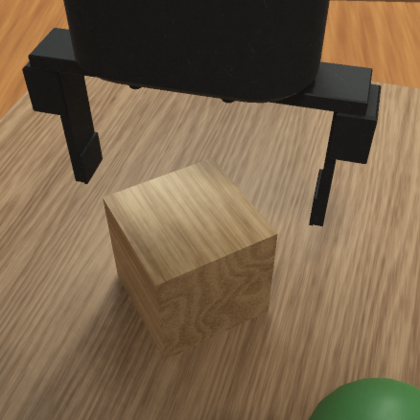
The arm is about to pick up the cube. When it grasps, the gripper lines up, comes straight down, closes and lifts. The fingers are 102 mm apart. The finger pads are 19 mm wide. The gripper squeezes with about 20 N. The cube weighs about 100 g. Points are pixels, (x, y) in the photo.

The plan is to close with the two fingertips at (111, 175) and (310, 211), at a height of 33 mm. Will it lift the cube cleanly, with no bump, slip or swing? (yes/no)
no
